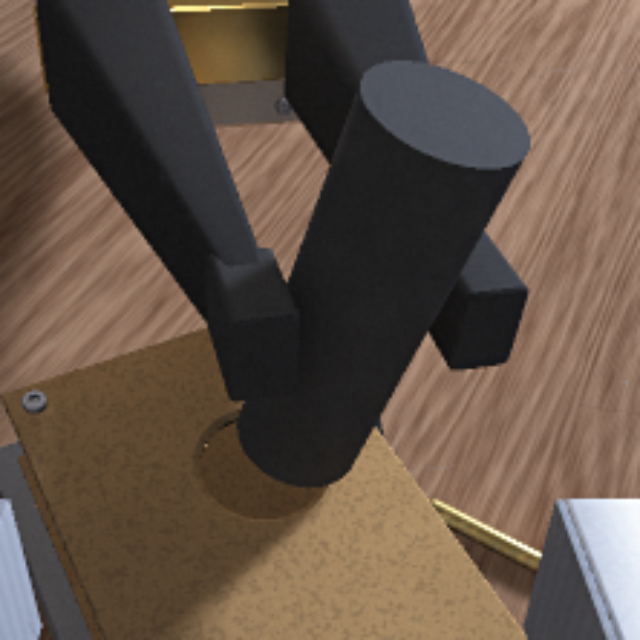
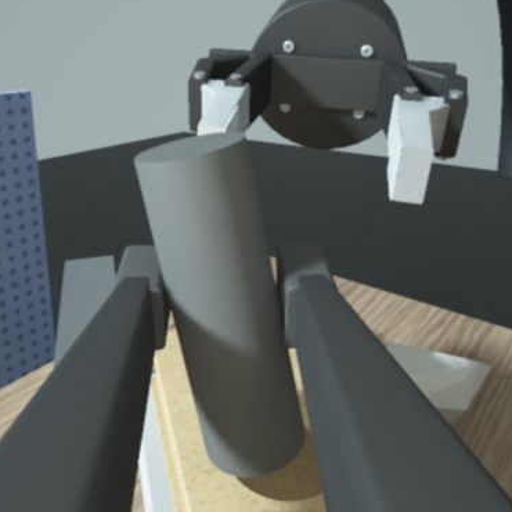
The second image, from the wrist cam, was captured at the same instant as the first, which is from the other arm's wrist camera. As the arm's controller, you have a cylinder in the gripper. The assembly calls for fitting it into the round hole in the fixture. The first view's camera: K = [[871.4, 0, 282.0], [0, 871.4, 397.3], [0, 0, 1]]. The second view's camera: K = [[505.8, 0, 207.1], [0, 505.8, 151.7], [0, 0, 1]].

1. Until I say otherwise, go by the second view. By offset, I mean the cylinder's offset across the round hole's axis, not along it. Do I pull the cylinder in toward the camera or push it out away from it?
Push it out away from the camera, 2 mm.
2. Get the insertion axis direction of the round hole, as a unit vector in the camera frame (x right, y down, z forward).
[0.03, 0.98, 0.20]
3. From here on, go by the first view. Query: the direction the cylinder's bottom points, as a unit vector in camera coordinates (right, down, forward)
[-0.26, 0.63, 0.73]
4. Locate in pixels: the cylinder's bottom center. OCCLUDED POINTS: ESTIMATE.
[297, 435]
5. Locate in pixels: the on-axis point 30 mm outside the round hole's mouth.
[274, 362]
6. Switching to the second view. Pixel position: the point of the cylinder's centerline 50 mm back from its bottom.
[211, 241]
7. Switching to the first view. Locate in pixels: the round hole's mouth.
[263, 461]
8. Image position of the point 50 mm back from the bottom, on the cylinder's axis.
[388, 238]
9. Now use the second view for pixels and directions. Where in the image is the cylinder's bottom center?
[254, 435]
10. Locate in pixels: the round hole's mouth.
[282, 452]
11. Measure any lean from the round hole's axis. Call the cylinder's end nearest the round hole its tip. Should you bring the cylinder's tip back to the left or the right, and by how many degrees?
The left, 11°
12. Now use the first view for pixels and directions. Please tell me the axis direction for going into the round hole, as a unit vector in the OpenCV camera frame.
[-0.08, 0.62, 0.78]
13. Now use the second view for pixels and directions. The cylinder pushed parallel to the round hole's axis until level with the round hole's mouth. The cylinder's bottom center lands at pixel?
[254, 455]
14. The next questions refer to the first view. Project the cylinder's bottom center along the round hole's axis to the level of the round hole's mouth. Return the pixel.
[295, 452]
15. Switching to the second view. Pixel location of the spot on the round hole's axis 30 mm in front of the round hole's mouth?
[283, 341]
